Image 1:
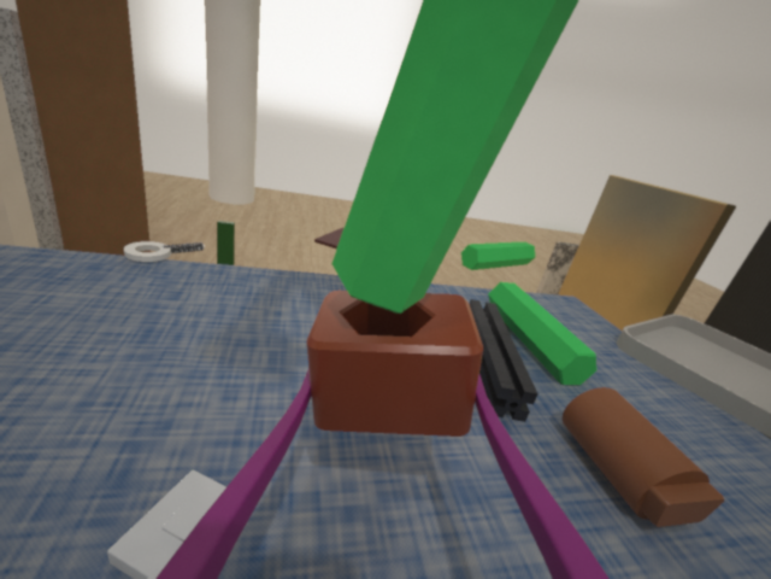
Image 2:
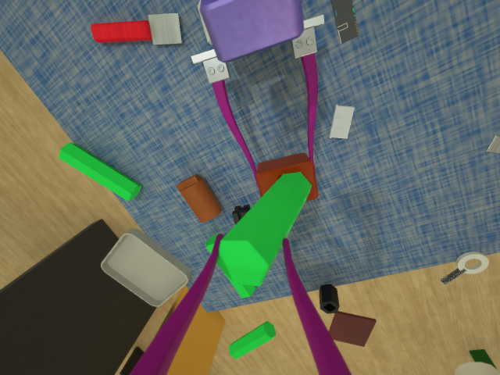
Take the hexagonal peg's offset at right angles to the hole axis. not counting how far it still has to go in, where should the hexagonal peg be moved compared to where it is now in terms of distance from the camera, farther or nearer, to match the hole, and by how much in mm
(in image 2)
farther, 4.9 mm
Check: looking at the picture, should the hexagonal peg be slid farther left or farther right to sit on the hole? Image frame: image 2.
Farther left
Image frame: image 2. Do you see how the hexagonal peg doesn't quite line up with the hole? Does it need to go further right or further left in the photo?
It needs to go further left.
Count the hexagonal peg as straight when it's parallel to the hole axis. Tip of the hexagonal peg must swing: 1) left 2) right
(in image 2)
1
